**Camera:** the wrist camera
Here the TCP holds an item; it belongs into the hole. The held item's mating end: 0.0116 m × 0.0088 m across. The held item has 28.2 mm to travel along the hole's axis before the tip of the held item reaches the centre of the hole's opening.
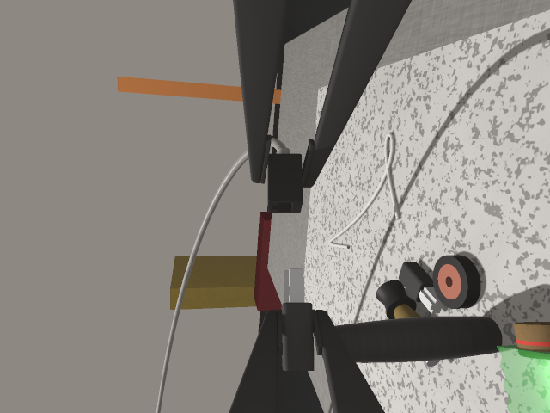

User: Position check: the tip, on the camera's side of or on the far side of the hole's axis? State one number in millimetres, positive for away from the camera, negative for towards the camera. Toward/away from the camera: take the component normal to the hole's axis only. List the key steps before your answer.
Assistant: Tip at (295, 271), hole at (284, 207)
Gap along the axis ≈ 28.2 mm
Pushed straight in, it lands at (294, 213)
Its miss has a component of 5.9 px away from the camera
Scale that way ≈ 0.69 px/mm
Offset = 5.9 / 0.69 = 8.6 mm
So: 8.6

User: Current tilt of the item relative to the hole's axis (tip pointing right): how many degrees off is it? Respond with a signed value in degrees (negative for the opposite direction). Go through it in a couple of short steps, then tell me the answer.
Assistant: Tip at (295, 271)
30 mm back along its center line: (297, 340)
If it were straight, that would be at (297, 340)
The difference has a component of 0.0 px right
At about 2.31 px/mm, that's 0.0 / 2.31 = 0.0 mm
Its rear end leans asin(0.0 / 30) = 0° that way
So: 0
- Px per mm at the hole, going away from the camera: 0.7
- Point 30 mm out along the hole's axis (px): (285, 271)
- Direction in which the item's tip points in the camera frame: [0.00, -0.94, 0.35]
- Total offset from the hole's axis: 9.6 mm
